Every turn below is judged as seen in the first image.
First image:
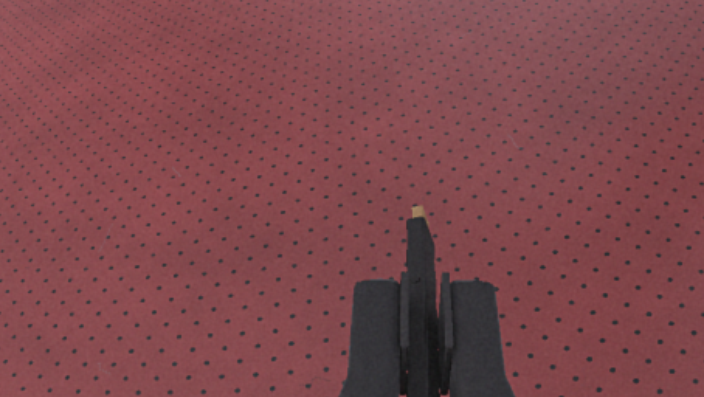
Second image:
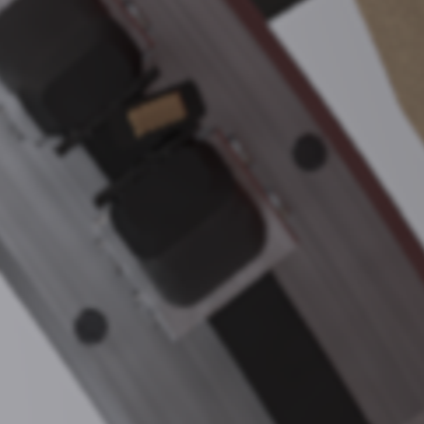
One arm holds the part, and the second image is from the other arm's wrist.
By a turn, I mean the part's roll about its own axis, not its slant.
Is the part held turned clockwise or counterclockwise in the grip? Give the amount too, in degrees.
17° counterclockwise
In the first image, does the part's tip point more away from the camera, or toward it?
Away
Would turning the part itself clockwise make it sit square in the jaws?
Yes
